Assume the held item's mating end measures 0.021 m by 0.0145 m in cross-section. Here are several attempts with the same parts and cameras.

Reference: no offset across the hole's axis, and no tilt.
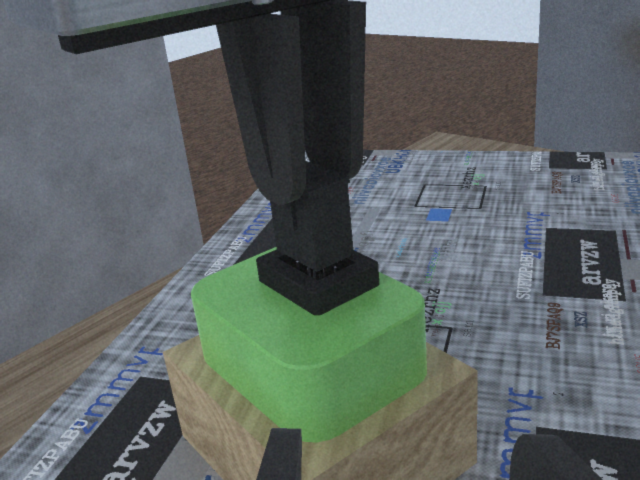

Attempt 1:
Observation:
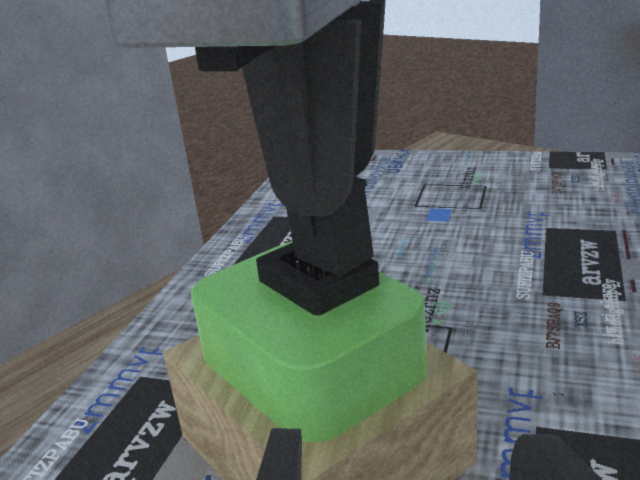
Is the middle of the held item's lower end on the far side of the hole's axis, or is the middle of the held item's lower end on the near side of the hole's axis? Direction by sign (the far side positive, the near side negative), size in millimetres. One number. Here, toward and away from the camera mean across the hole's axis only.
-1.1

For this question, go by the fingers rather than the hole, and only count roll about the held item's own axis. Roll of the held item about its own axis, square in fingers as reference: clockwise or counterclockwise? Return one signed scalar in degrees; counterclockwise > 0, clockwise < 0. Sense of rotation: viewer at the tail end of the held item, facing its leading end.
-32

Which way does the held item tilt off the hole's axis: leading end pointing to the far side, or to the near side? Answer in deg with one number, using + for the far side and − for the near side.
0

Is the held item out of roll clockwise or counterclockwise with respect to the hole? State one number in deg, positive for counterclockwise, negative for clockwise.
3

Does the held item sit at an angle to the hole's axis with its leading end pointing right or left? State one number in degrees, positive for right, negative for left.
3
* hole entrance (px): [315, 260]

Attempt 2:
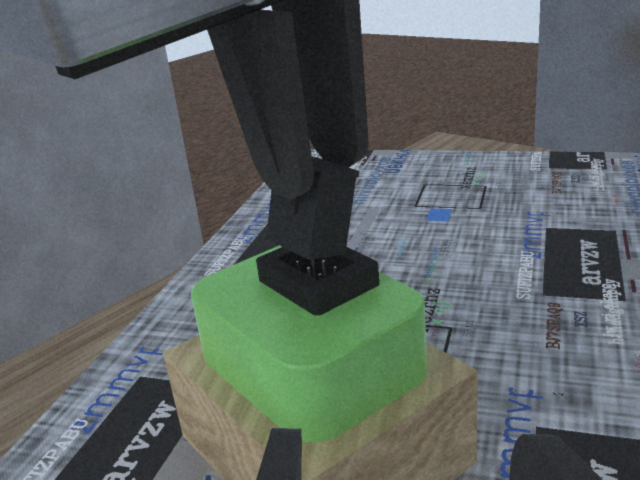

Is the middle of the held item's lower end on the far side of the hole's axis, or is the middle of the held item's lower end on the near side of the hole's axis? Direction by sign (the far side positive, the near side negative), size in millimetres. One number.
-3.0

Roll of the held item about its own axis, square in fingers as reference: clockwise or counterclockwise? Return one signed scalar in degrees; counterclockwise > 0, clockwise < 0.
0

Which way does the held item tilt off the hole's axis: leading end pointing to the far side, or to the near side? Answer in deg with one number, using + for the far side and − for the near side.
-10

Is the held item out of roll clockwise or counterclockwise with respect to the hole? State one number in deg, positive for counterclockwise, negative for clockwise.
3

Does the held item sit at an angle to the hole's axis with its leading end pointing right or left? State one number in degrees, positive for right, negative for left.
-13
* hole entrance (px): [315, 260]
